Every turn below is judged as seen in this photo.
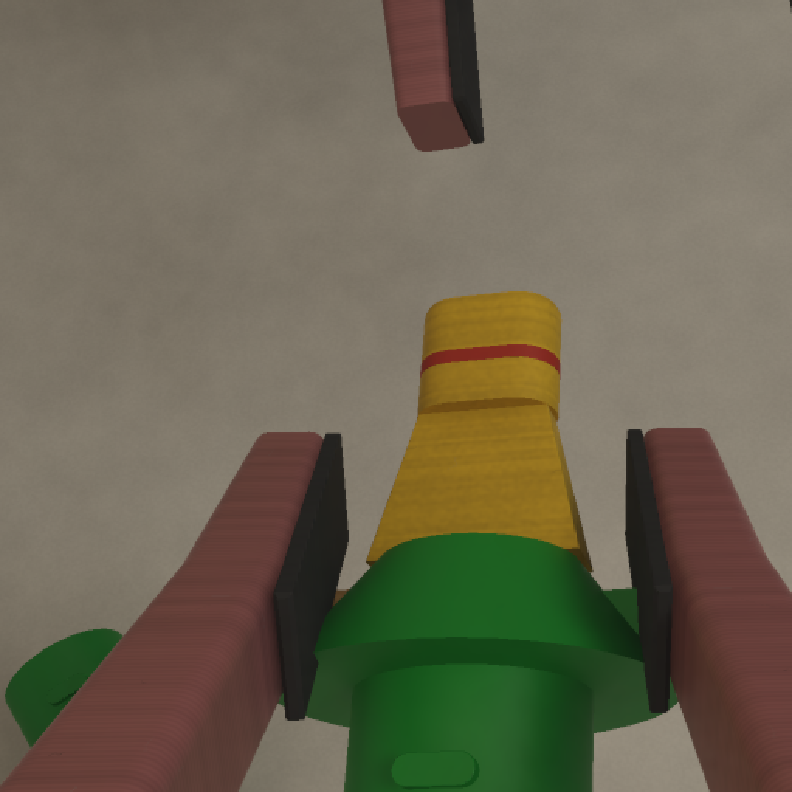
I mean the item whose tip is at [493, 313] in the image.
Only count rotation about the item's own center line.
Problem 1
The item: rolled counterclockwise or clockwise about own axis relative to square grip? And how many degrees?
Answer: counterclockwise, 14°

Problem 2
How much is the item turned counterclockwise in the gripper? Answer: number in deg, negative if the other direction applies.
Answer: 14

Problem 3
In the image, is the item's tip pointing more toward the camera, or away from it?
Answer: away
